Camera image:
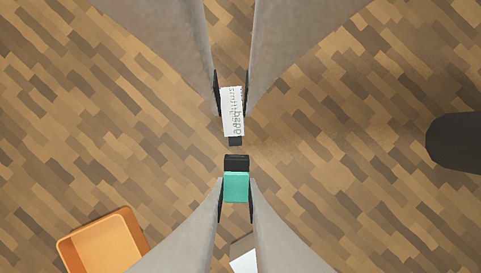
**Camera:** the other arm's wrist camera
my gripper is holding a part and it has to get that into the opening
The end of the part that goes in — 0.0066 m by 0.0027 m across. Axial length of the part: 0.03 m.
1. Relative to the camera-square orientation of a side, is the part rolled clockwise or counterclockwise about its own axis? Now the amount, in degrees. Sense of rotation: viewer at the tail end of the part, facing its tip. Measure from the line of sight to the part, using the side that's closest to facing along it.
Can't tell exactly from this view: probably between 35.0° clockwise and 2.0° counterclockwise. A closer look or another angle would help.
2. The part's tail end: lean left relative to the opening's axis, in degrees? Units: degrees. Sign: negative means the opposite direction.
6.5
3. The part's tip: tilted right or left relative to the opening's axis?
Right
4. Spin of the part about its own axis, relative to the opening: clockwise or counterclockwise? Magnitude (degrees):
Hard to tell from this view: probably between 30.0° clockwise and 6.0° counterclockwise. I'd look again from closer, or from another side.
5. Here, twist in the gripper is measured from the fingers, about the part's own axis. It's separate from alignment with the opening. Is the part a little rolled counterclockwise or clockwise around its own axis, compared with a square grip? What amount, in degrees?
Hard to tell from this view: probably between 39.0° clockwise and 2.0° clockwise. A closer look or another angle would help.
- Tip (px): (235, 145)
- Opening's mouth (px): (236, 156)
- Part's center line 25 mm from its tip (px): (231, 96)
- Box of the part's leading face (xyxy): [229, 144, 242, 146]
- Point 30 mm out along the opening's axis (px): (238, 96)
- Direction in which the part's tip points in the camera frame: [0.09, 0.98, 0.20]
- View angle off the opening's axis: 73.1°
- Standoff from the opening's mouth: 0.49 cm
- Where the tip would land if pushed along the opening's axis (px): (235, 154)
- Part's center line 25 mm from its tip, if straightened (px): (237, 96)
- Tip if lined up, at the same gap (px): (237, 147)
